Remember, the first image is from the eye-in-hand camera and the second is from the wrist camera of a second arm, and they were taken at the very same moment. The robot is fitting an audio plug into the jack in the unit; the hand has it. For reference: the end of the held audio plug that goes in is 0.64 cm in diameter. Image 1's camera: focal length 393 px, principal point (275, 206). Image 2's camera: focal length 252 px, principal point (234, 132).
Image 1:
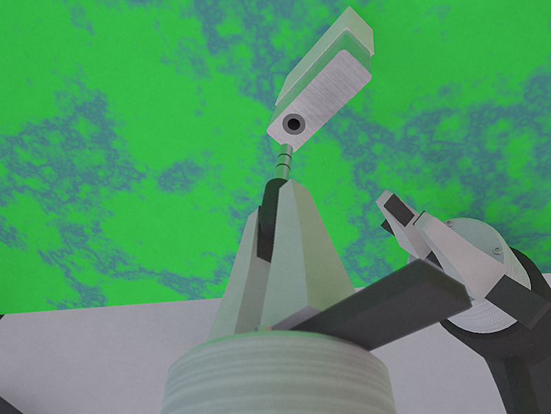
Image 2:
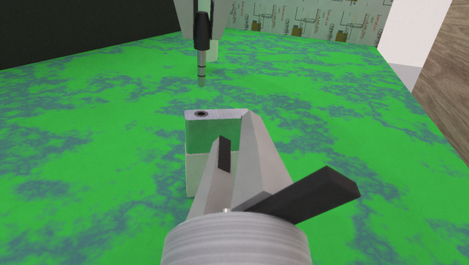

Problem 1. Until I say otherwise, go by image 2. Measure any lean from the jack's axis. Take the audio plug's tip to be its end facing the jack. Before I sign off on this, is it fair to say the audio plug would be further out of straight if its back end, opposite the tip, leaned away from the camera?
No
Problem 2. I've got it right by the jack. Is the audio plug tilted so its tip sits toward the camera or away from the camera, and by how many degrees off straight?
Tip away from the camera, 5°
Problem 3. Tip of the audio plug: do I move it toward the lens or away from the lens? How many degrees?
Toward the lens, 5°
